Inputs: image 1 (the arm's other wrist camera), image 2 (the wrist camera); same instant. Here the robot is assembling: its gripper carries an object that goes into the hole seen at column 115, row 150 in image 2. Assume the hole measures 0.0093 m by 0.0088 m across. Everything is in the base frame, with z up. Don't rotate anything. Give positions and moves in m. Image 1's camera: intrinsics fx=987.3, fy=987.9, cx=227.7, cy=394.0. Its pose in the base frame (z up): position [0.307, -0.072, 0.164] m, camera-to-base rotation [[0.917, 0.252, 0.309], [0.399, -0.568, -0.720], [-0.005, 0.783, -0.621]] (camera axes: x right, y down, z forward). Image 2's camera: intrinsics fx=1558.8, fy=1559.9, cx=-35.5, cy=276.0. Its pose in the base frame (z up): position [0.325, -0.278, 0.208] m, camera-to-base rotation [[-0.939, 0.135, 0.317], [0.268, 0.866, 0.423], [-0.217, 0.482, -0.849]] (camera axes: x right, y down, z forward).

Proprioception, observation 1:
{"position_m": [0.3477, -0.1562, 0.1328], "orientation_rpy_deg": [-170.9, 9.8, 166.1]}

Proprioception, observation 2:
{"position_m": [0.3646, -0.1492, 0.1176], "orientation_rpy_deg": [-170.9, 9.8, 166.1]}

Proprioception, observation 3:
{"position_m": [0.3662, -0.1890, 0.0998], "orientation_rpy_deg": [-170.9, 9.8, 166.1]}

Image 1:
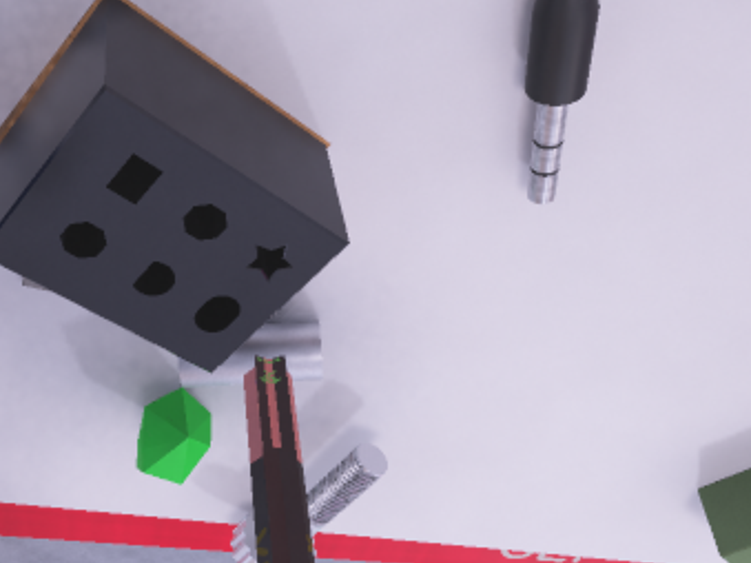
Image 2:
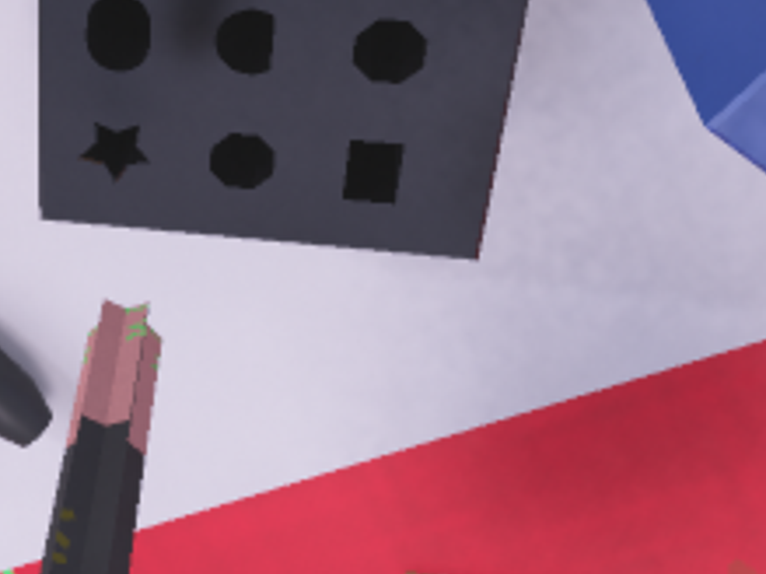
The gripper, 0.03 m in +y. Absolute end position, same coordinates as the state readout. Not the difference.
[0.3662, -0.1590, 0.0998]
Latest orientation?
[-170.9, 9.8, 166.1]
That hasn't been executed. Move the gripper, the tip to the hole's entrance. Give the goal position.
[0.3708, -0.1959, 0.0647]
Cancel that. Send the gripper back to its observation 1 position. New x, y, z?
[0.3477, -0.1562, 0.1328]
